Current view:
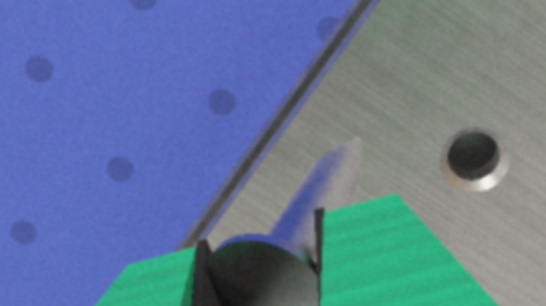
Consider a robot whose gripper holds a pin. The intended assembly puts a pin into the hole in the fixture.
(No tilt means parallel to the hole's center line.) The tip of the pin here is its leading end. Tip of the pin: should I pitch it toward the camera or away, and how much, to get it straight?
Away, 5°
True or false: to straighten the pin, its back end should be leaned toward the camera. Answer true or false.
true
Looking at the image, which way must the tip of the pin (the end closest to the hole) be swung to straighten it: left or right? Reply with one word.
left
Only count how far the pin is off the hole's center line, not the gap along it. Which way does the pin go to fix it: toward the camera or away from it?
Away from the camera, 8.2 mm.
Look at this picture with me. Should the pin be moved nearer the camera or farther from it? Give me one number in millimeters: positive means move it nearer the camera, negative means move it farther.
-8.2 mm
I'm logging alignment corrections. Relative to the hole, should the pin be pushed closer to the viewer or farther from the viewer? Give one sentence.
It should be pushed farther from the viewer.
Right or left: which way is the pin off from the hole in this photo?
It's off to the left.
